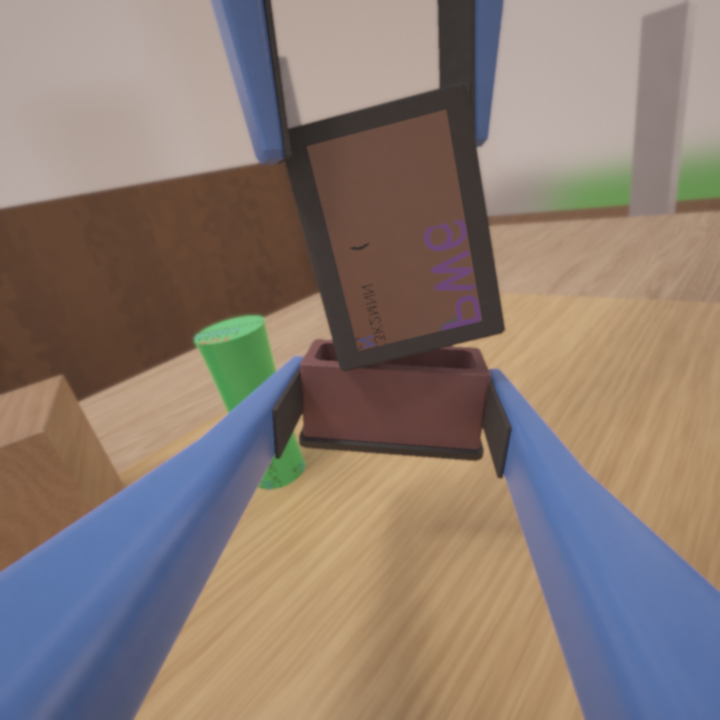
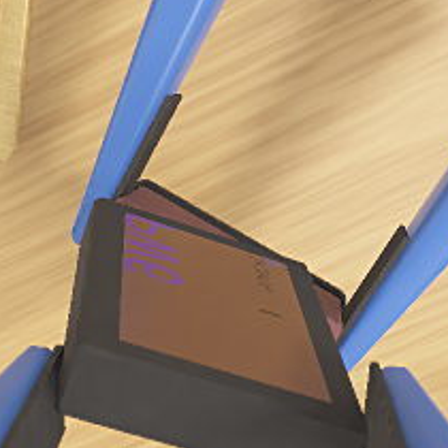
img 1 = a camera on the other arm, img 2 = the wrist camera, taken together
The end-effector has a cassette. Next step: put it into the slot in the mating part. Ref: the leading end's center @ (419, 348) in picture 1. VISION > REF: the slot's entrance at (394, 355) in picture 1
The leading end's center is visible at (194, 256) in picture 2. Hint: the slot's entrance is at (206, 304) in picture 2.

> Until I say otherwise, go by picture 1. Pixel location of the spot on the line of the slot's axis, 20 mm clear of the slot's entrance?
(398, 292)
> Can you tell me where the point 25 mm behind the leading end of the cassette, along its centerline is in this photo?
(401, 260)
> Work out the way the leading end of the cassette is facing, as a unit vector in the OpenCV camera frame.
[0.24, 0.94, 0.25]
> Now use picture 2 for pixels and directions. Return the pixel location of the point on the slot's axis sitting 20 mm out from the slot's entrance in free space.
(193, 327)
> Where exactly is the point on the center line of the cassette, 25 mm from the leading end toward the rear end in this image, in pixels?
(201, 311)
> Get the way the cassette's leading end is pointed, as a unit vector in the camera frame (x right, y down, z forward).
[0.00, -0.50, 0.87]
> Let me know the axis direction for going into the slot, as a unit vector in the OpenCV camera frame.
[0.18, -0.29, 0.94]
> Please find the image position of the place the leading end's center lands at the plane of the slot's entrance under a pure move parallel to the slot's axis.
(198, 250)
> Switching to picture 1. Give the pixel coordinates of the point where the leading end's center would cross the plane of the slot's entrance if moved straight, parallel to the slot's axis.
(418, 368)
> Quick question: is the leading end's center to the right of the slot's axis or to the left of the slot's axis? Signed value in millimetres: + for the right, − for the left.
7.3
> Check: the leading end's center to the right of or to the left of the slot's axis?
right
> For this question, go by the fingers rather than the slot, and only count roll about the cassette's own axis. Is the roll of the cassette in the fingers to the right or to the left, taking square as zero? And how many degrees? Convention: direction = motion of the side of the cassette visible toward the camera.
19° left
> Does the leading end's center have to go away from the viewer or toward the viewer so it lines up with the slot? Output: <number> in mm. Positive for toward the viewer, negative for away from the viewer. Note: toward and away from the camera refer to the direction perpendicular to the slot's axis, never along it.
-9.2
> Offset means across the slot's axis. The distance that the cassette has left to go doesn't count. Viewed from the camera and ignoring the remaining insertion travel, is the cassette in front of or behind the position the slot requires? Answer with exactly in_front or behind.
in_front
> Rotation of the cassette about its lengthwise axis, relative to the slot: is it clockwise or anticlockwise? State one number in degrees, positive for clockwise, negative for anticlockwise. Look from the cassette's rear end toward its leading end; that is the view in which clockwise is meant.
-8
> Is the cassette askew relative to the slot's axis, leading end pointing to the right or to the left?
right
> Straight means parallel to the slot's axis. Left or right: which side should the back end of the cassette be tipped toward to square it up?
Right
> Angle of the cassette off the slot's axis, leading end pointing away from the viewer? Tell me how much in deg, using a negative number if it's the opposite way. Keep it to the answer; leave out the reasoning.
-6
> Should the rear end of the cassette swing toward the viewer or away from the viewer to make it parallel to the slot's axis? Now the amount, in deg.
6° toward
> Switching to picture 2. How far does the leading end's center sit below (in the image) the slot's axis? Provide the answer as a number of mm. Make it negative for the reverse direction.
-11.7
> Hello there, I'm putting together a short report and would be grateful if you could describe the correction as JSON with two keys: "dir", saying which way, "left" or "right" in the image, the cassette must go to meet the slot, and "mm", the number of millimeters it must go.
{"dir": "right", "mm": 1.8}
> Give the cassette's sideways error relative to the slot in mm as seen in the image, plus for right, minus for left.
-1.8 mm
